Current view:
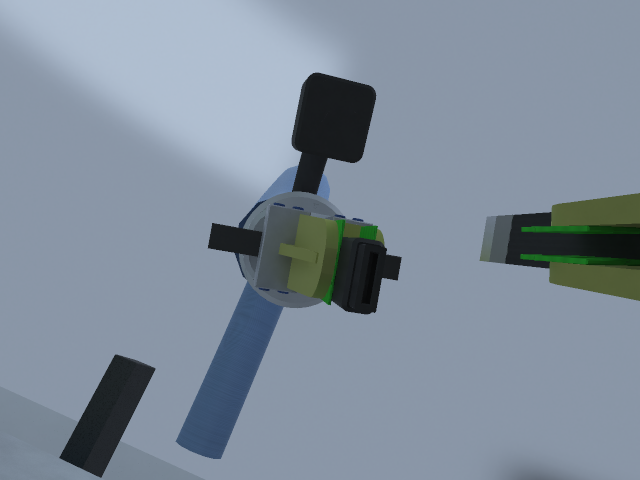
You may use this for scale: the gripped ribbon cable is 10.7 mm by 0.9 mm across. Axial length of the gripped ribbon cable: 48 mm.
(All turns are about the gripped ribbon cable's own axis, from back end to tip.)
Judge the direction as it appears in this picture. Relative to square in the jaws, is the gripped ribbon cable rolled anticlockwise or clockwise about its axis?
Clockwise
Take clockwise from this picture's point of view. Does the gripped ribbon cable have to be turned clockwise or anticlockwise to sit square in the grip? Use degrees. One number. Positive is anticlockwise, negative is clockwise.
8
